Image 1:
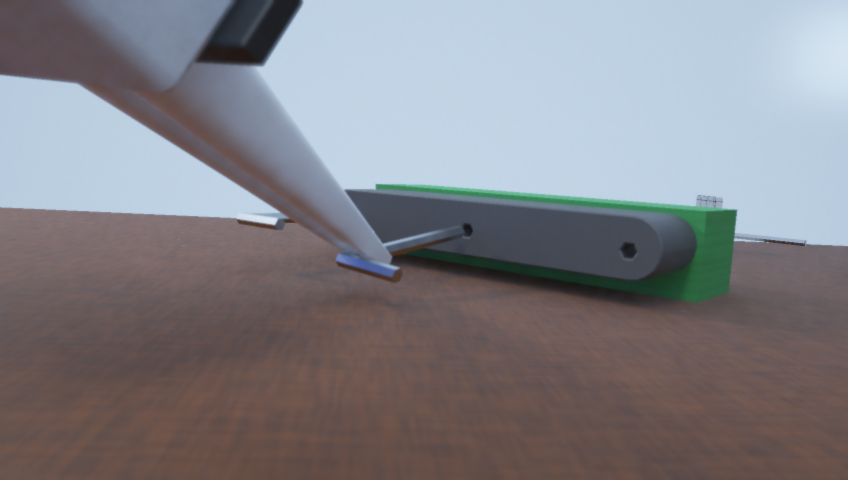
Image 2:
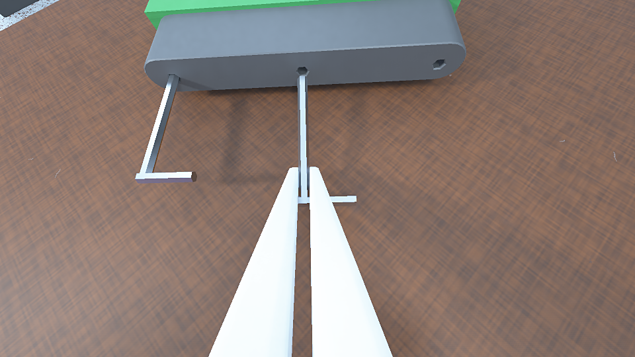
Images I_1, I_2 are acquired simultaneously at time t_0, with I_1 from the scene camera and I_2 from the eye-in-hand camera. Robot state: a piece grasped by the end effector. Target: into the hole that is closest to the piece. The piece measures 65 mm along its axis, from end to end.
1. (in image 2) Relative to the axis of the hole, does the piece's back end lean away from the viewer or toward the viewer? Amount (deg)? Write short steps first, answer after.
Tip at (302, 78)
50 mm back along its center line: (304, 173)
If it were straight, that would be at (299, 169)
The difference has a component of 5.1 px away from the viewer
At about 0.97 px/mm, that's 5.1 / 0.97 = 5.3 mm
Its back end leans asin(5.3 / 50) = 6° that way, so its tip points toward the viewer
So: 6° away
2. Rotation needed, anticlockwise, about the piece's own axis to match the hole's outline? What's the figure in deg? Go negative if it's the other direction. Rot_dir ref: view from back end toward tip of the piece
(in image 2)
5
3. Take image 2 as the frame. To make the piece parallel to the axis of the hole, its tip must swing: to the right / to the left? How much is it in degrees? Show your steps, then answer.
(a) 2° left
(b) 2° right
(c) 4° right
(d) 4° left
Tip at (302, 78)
50 mm back along its center line: (304, 173)
If it were straight, that would be at (299, 169)
The difference has a component of 4.4 px to the right
At about 2.33 px/mm, that's 4.4 / 2.33 = 1.9 mm
Its back end leans asin(1.9 / 50) = 2° that way, so its tip points to the left
So: b
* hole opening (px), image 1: (466, 230)
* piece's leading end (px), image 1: (460, 231)
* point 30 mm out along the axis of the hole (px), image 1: (417, 234)
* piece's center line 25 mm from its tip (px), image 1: (419, 241)
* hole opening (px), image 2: (302, 71)
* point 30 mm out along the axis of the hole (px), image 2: (301, 120)
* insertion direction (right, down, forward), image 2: [0.00, -0.92, 0.39]
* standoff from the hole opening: 4.3 mm
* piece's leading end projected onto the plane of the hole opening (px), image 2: (302, 71)
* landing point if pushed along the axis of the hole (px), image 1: (466, 231)
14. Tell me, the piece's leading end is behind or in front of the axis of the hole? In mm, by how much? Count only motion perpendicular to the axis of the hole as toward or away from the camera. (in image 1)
0.0 mm
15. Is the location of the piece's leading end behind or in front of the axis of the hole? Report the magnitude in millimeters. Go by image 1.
0.0 mm
